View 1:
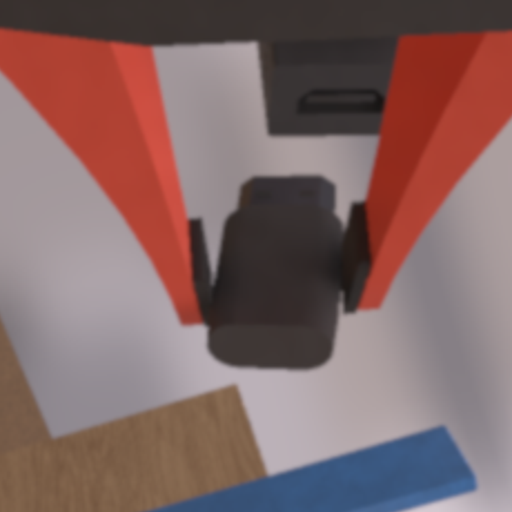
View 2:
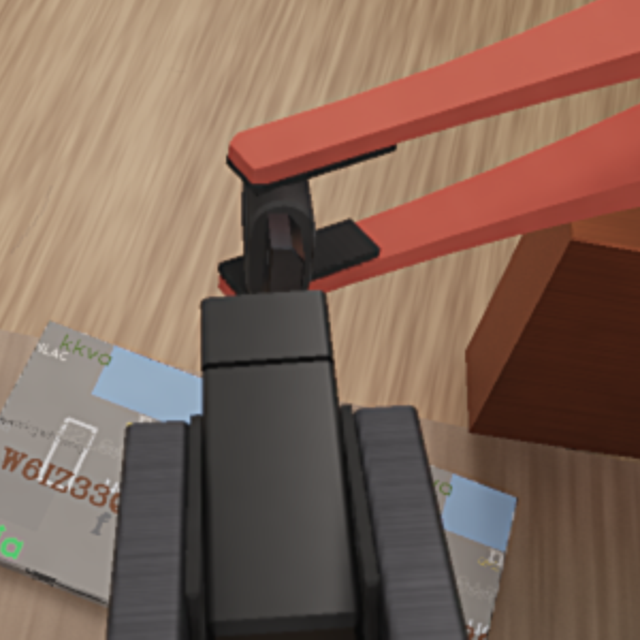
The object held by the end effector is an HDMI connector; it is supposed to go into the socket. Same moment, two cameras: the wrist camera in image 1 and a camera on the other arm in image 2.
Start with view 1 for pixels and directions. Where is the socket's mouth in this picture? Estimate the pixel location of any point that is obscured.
(341,101)

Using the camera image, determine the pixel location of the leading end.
(288,186)

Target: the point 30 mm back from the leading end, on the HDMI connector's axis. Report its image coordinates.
(270,336)

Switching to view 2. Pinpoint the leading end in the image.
(284,293)

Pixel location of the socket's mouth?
(268,370)

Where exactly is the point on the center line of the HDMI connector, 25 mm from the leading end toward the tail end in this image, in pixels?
(274,198)

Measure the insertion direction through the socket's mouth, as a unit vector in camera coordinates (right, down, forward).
[0.04, 0.59, -0.81]

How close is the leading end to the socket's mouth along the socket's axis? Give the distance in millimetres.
24.7 mm

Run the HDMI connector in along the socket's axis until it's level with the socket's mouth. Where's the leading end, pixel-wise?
(296,436)

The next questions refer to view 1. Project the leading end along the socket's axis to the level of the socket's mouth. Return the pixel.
(275,87)

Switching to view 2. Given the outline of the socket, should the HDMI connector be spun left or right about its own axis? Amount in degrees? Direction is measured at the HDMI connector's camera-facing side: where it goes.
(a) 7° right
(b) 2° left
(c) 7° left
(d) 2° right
c

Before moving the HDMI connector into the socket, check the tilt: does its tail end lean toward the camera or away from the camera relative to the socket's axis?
away

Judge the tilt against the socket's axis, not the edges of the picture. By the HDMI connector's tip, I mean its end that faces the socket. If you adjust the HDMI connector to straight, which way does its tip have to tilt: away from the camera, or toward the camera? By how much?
Away from the camera, 9 degrees

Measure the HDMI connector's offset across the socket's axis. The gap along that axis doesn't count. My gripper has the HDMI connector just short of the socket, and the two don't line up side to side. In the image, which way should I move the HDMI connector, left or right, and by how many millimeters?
Left, 2.7 mm

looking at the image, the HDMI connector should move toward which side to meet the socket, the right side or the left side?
the left side

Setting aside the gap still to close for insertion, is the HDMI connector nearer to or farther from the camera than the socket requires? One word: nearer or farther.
farther

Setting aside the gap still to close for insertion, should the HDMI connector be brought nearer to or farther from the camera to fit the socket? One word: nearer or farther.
nearer
